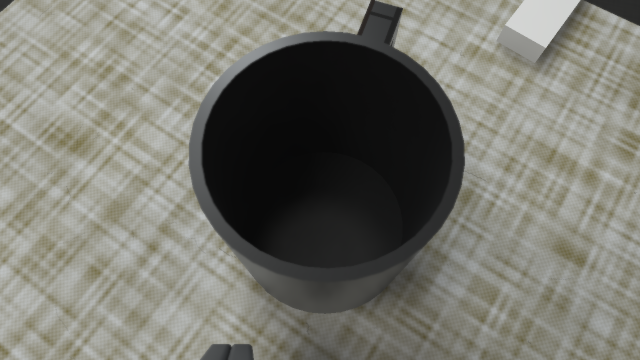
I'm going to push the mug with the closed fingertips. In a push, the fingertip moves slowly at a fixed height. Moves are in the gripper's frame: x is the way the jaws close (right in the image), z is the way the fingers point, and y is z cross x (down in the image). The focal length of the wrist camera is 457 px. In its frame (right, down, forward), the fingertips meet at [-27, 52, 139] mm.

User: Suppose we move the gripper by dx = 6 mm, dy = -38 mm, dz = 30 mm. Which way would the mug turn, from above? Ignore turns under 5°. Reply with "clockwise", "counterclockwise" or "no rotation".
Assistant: clockwise

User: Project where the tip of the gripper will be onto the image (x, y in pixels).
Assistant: [261, 201]

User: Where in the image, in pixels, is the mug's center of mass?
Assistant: [330, 185]

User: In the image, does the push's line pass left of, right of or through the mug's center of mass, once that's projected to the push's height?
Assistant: Left of it
